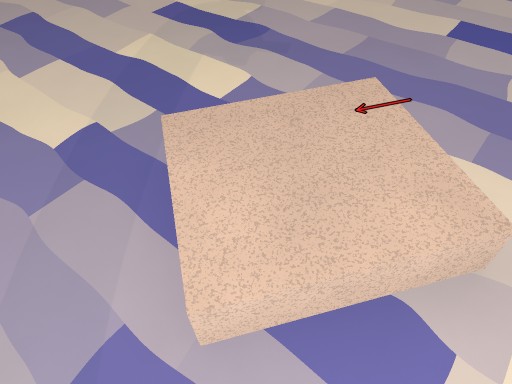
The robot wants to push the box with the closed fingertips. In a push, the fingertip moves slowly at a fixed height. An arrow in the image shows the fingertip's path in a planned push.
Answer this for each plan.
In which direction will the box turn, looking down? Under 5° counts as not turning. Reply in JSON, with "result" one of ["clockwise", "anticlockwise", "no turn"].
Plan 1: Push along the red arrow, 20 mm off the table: {"result": "anticlockwise"}
